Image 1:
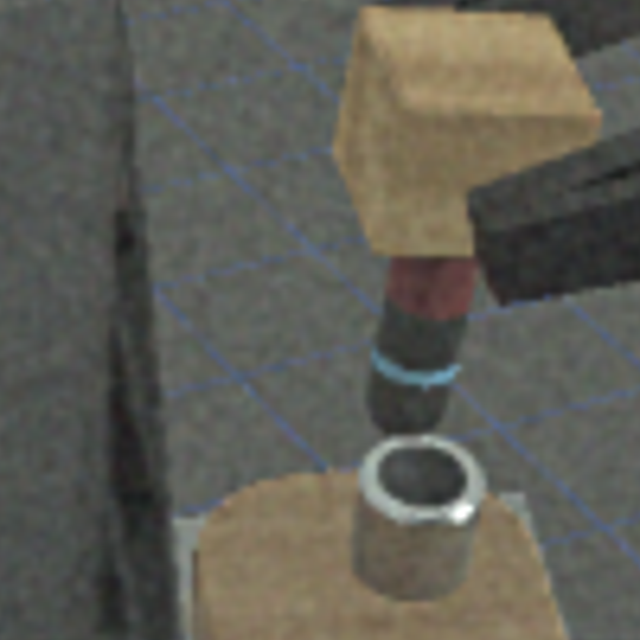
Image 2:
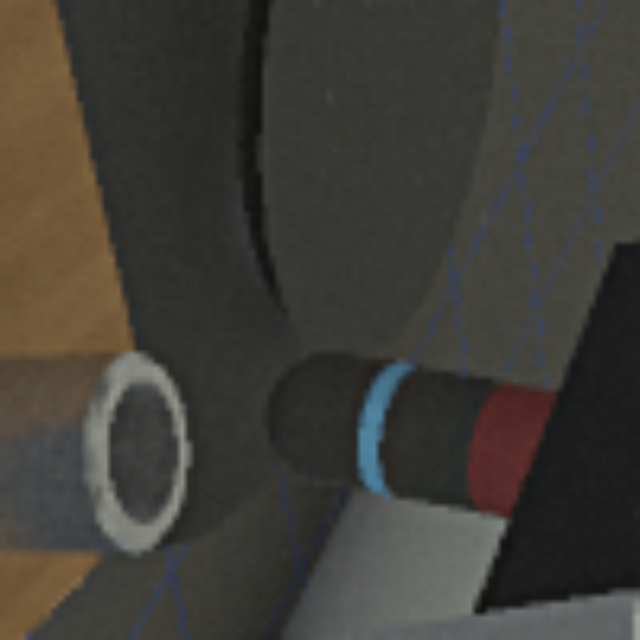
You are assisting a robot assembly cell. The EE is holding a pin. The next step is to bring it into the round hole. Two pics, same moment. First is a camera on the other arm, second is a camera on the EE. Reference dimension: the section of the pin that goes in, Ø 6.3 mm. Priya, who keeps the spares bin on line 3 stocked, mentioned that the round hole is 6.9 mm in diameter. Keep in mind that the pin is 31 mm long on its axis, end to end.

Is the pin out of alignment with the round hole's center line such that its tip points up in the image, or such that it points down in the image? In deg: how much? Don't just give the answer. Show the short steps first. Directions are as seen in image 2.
Tip at (275, 406)
10 mm back along its center line: (463, 441)
If it were straight, that would be at (469, 401)
The difference has a component of 39.8 px down in the image
At about 21.39 px/mm, that's 39.8 / 21.39 = 1.9 mm
Its tail end leans asin(1.9 / 10) = 11° that way, so its tip points up in the image
Answer: Up, 11 degrees
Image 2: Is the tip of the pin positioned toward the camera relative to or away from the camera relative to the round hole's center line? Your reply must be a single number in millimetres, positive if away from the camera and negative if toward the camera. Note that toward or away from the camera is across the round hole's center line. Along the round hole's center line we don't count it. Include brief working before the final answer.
Image 2: tip at (275, 406), round hole at (143, 451)
Image 1: tip at (398, 431), round hole at (422, 475)
Let g be the gap along the axis, d the offset away from image 2's camera, and s the offset downward in image 2
s ≈ -2.1 mm
In image 2 it looks 6.2 mm out along the axis: 0.88 g + 0.48 d = 6.2
In image 1 it looks -2.2 mm across the axis (right is positive): -0.99 d + 0.1 s = -2.2
Solving: g = 5.9 mm, d = 2.0 mm
Answer: +2.0
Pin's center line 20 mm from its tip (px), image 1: (449, 196)
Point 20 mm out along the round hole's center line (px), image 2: (533, 445)
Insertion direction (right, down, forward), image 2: [-0.95, 0.03, 0.30]
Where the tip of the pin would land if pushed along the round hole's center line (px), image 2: (163, 408)
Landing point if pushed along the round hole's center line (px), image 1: (390, 488)
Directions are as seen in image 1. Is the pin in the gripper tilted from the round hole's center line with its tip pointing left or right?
Left
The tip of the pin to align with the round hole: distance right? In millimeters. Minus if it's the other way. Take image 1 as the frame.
+2.2
